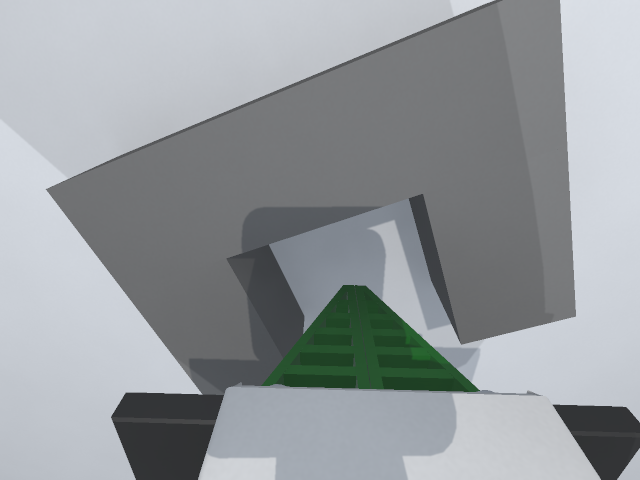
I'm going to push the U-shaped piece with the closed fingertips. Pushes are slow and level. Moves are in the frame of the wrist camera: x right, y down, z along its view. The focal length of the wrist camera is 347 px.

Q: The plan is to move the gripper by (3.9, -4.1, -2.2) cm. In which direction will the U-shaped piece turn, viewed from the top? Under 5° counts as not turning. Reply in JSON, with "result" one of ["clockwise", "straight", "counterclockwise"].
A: {"result": "counterclockwise"}
